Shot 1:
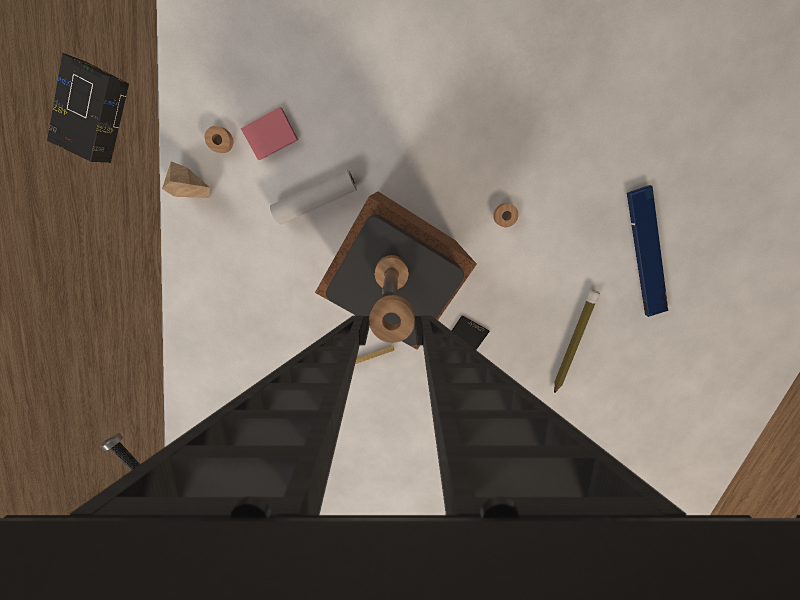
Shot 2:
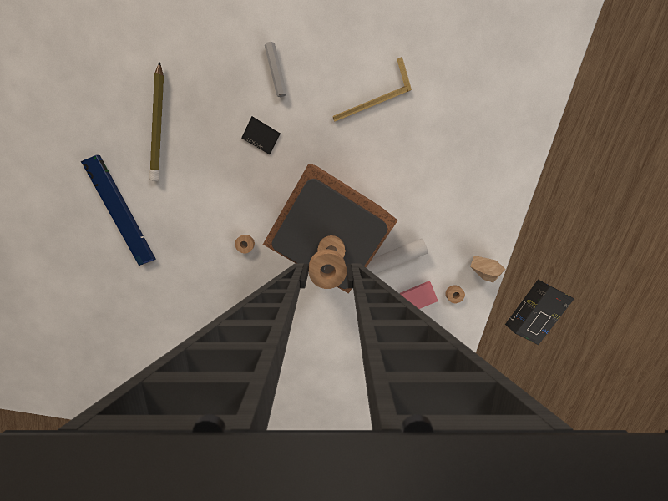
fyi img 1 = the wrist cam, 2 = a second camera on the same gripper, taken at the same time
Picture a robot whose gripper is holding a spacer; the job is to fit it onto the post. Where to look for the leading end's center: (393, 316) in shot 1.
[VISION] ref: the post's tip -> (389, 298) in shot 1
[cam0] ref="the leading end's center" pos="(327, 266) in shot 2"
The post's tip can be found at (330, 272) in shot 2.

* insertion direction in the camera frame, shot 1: [0.00, -0.32, 0.95]
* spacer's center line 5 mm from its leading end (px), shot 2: (327, 269)
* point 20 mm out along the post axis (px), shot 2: (330, 285)
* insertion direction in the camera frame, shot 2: [0.00, -0.26, 0.97]
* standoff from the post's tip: 7.2 mm
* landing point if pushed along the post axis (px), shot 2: (327, 262)
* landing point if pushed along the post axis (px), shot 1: (393, 310)

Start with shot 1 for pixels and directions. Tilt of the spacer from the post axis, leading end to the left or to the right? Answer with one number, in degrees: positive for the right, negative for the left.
4

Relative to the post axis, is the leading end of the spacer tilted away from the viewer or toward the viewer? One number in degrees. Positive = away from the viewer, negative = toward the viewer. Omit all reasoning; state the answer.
3

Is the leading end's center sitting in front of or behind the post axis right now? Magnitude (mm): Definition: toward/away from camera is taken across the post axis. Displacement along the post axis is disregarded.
5.6 mm behind
